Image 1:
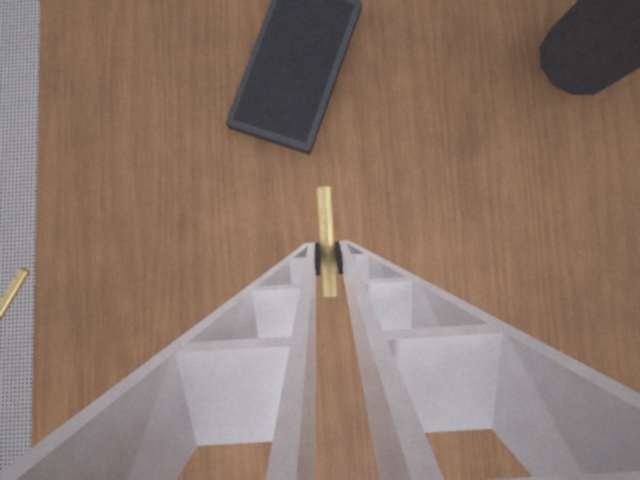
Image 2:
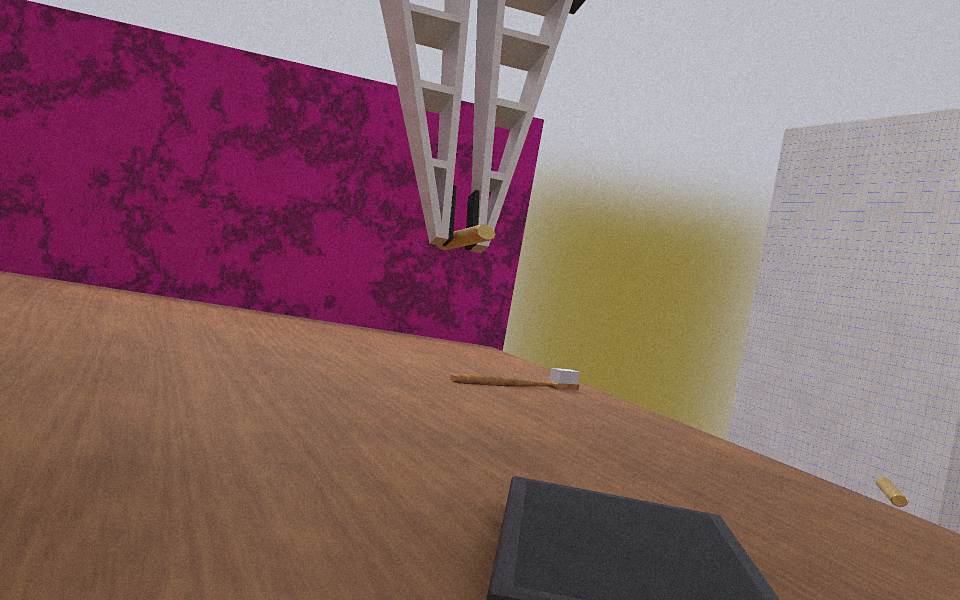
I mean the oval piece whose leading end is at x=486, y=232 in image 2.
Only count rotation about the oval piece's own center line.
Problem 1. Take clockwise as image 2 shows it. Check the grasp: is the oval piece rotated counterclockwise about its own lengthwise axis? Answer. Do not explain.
no
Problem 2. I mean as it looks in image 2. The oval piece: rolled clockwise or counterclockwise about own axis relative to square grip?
clockwise
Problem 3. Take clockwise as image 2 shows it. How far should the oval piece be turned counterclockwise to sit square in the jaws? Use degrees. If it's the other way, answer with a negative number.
+12
